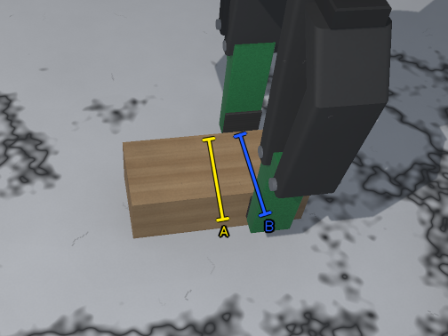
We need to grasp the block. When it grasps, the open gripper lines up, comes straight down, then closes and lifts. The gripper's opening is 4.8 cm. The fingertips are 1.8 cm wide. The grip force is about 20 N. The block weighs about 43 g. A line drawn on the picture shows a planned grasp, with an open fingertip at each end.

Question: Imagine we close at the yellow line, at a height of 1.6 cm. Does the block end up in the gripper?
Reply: Yes
